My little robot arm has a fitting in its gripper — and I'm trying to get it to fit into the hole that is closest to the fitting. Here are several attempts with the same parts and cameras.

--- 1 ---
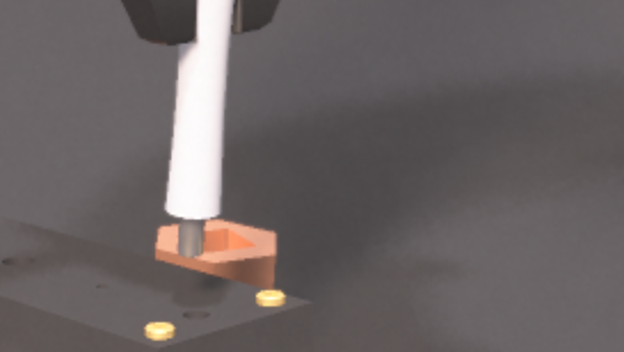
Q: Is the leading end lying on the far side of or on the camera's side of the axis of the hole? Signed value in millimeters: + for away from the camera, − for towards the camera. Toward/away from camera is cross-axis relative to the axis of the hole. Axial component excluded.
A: 0.9
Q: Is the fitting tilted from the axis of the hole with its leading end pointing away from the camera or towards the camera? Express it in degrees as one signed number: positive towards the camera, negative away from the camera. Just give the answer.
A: -5
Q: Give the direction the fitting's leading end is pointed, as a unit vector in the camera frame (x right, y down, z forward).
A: [0.00, 0.93, 0.36]

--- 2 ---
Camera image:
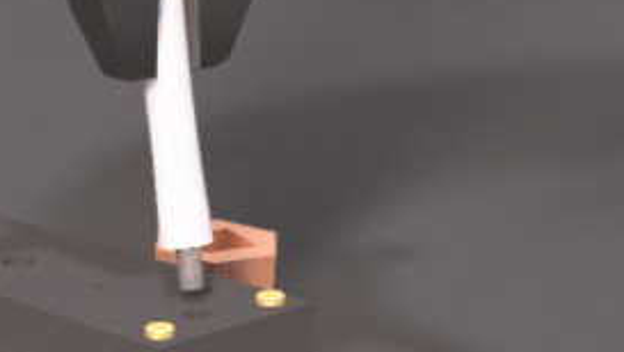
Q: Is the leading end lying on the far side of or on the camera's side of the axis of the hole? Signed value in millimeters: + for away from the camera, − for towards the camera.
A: 8.7
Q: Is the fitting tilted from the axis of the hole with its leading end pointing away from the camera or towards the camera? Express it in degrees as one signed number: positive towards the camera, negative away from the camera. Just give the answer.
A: 6
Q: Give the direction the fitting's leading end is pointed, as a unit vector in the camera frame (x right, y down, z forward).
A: [0.15, 0.98, 0.14]

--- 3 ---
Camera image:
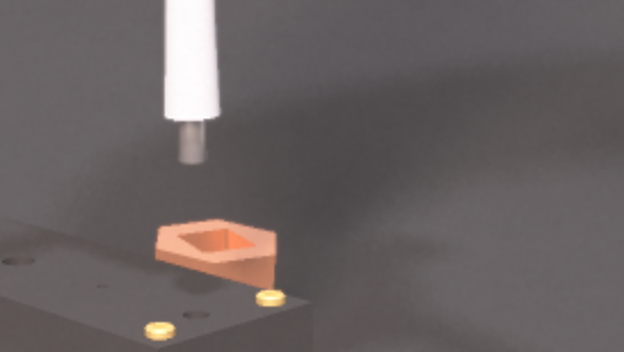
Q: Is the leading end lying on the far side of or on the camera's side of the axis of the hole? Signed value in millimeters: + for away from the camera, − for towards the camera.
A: 0.0
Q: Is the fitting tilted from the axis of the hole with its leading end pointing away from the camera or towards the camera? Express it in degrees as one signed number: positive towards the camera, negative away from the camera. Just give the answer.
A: 0
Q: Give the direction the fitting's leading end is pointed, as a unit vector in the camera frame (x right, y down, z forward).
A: [0.07, 0.96, 0.26]

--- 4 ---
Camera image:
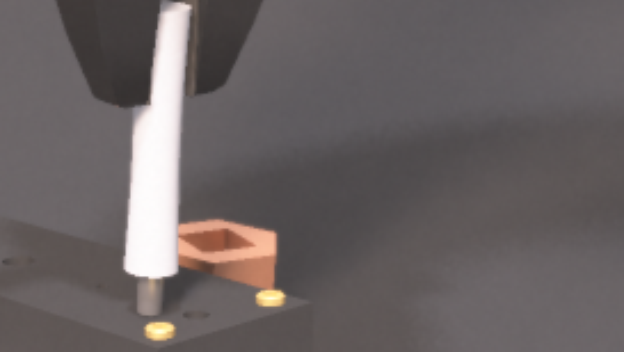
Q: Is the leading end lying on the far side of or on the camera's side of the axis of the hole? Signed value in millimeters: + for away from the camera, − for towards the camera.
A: 0.6
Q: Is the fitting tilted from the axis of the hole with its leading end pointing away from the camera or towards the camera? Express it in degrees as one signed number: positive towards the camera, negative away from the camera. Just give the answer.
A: -3
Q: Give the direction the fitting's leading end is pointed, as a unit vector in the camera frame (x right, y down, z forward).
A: [0.01, 0.95, 0.32]

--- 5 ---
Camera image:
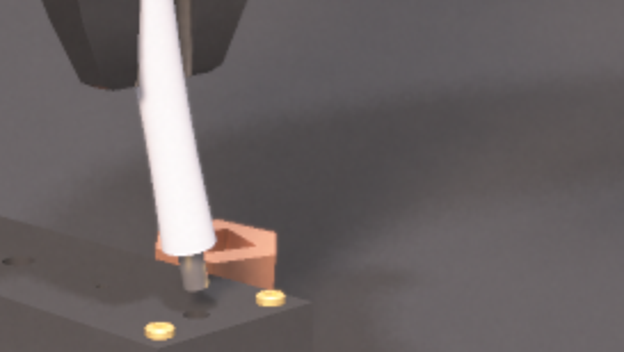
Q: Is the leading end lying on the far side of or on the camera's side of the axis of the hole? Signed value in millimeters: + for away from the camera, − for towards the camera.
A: 1.3
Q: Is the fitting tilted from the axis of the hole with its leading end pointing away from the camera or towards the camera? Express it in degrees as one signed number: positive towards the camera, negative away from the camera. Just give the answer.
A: -8
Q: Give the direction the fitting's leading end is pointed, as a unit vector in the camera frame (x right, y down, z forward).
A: [0.23, 0.90, 0.36]

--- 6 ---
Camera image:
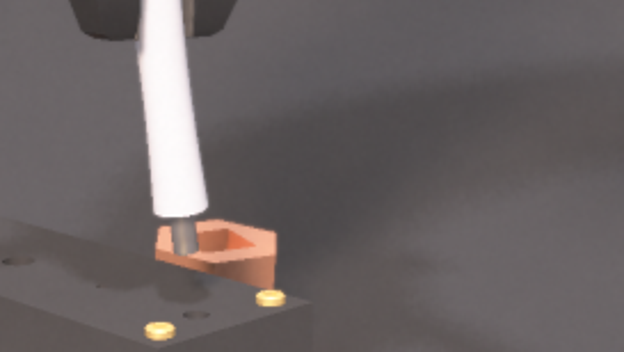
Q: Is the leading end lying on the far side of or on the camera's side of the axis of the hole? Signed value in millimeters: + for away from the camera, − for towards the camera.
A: 3.4
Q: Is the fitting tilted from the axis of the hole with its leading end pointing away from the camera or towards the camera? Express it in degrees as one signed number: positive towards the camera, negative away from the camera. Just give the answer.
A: -5
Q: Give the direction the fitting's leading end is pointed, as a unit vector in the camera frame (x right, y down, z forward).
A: [0.17, 0.93, 0.31]

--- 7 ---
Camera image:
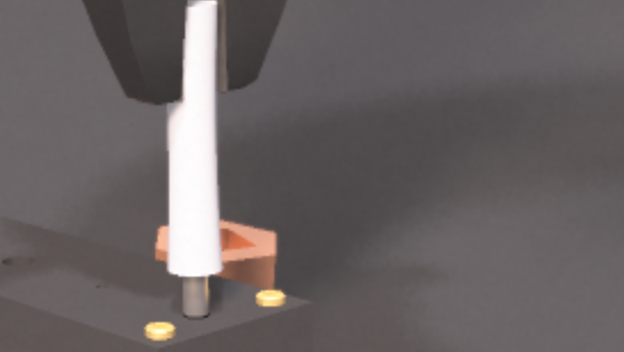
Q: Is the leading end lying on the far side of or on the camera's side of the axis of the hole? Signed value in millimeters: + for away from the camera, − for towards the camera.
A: 0.0
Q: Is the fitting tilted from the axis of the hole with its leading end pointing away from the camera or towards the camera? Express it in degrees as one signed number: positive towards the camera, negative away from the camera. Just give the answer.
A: 0
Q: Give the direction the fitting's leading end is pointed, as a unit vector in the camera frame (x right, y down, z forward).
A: [0.07, 0.96, 0.25]
